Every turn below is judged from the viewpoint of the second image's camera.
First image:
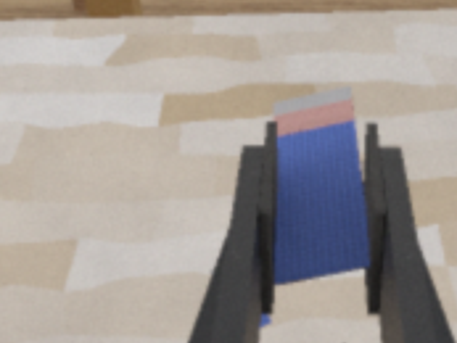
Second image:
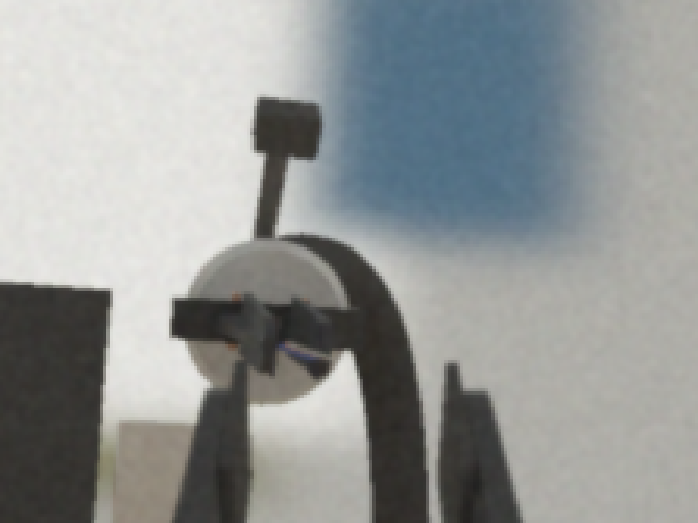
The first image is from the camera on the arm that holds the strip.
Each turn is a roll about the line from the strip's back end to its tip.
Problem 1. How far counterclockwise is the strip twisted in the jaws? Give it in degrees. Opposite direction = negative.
-15
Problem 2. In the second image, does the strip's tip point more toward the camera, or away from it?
toward
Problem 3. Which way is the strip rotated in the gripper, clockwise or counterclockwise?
clockwise
